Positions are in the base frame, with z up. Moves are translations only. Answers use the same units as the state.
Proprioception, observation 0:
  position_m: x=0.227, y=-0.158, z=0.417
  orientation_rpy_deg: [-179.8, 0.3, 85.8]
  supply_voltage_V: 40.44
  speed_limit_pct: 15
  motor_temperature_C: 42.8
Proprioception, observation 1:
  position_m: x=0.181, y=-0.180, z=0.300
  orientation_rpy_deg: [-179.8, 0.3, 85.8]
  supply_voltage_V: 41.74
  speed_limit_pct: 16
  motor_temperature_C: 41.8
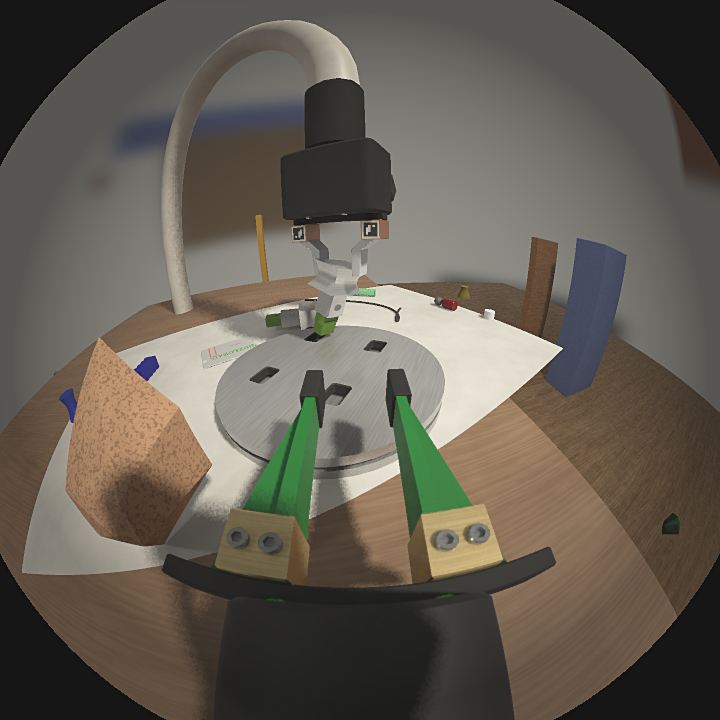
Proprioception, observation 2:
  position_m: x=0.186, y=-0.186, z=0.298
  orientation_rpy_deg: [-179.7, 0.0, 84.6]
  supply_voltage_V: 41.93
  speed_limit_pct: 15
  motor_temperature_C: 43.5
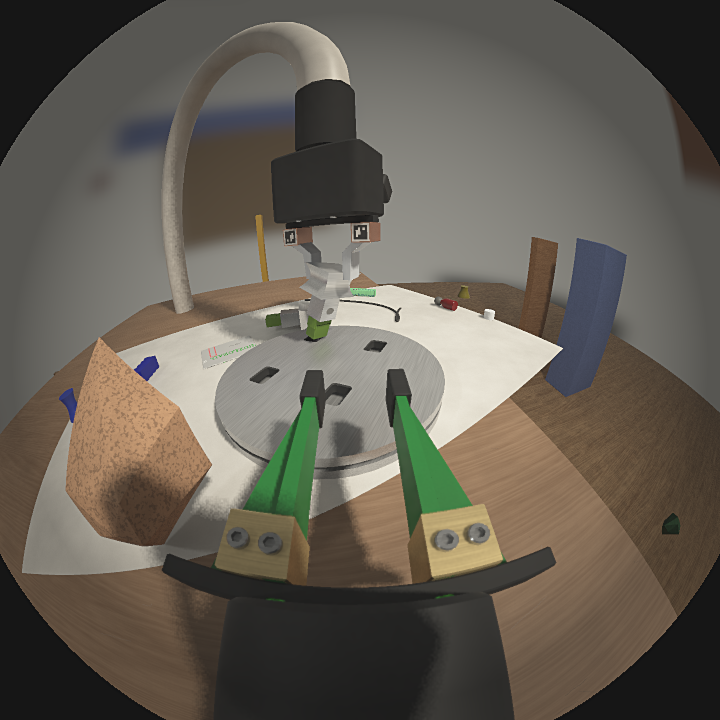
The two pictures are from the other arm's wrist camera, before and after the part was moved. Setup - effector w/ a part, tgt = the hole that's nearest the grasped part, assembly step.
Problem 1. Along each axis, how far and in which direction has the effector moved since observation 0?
x=-0.041, y=-0.028, z=-0.119

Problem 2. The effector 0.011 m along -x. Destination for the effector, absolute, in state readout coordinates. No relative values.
x=0.175, y=-0.186, z=0.298
